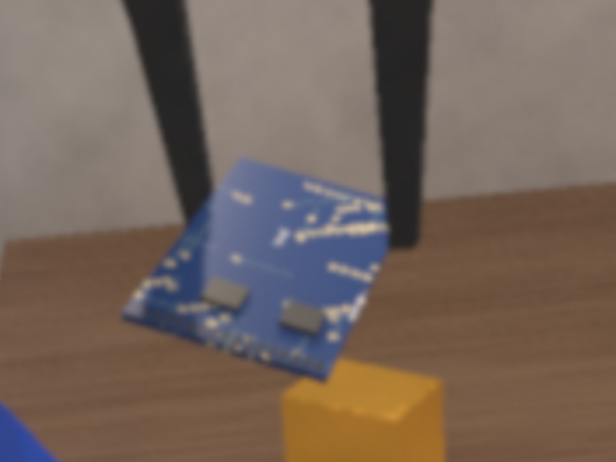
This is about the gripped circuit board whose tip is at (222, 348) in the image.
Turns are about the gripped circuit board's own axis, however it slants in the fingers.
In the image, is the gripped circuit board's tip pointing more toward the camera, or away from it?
Toward
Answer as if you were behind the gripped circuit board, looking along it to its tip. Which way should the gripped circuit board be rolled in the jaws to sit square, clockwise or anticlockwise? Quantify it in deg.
Clockwise, 16.4 deg
